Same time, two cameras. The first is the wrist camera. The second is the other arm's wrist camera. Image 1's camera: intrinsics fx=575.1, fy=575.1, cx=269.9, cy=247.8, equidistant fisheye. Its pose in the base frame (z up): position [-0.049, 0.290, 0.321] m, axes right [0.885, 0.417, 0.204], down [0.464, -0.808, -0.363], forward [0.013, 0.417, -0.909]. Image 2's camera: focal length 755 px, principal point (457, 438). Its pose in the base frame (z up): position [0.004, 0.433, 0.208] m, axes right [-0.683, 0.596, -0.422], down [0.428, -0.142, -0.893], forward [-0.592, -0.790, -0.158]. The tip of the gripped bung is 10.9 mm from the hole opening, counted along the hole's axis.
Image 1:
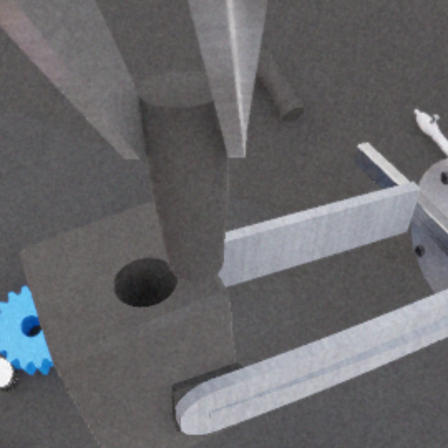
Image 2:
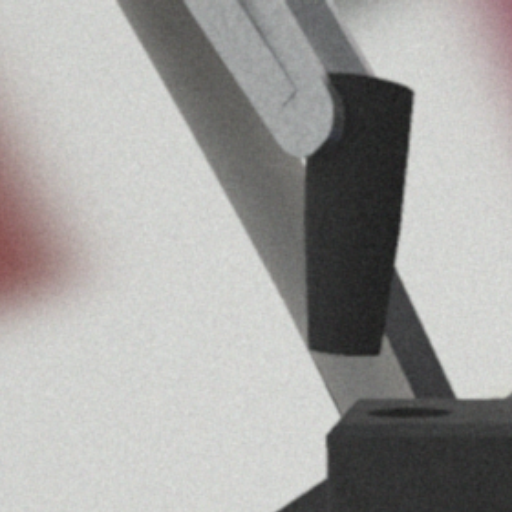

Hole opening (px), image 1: (145, 281)
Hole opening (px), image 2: (409, 412)
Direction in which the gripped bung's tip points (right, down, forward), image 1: [-0.02, 0.77, 0.63]
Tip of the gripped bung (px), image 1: (196, 262)
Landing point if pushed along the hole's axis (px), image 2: (346, 420)
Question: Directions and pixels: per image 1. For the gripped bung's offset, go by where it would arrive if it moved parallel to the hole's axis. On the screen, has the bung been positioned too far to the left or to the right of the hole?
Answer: It has been positioned too far to the right.
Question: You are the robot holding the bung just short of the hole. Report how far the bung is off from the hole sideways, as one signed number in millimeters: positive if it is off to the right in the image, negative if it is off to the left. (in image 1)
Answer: +11.7 mm
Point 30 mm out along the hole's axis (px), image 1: (121, 179)
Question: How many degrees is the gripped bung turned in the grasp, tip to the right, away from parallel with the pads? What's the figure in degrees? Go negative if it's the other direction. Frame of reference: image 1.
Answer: -1
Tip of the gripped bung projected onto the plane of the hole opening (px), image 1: (201, 295)
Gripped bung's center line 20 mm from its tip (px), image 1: (189, 180)
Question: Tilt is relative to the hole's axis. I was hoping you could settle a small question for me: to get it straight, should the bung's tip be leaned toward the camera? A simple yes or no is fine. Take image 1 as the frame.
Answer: No
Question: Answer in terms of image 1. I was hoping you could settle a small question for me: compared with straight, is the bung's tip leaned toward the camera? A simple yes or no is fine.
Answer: Yes
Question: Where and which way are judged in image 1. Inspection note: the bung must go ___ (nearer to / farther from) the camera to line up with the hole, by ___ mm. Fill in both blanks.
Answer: Farther from, 7.3 mm
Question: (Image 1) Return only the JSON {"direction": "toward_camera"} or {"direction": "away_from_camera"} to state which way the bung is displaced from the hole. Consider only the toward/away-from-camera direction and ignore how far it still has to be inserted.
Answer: {"direction": "toward_camera"}
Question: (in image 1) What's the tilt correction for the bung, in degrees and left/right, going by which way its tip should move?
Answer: 3° right
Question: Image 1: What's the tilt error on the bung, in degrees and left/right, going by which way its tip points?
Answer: 3° left
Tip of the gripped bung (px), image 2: (344, 351)
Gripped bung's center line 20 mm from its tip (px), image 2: (353, 219)
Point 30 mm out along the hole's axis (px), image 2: (407, 233)
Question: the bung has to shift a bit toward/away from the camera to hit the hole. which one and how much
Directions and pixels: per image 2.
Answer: away, 9.0 mm
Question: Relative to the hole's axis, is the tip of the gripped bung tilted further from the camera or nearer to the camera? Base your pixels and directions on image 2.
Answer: Further
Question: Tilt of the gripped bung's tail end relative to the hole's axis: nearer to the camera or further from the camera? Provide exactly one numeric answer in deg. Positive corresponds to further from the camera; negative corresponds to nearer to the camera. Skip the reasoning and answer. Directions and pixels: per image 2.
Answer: -5
